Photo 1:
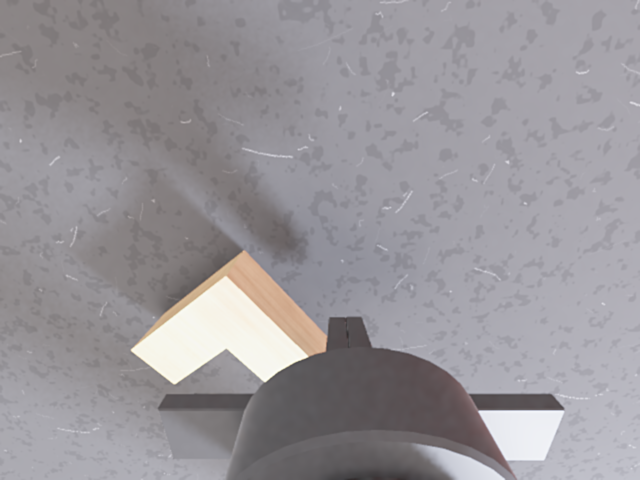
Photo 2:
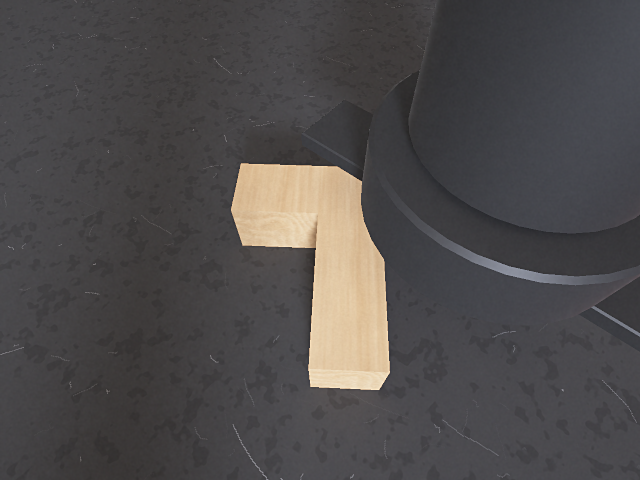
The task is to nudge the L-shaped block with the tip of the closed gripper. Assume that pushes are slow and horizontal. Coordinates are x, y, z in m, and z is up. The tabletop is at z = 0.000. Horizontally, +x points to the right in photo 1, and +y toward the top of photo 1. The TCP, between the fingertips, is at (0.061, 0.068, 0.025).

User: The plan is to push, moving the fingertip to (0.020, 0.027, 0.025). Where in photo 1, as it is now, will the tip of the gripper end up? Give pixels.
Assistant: (269, 388)

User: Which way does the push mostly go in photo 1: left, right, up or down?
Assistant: left

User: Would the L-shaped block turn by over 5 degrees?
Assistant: Yes
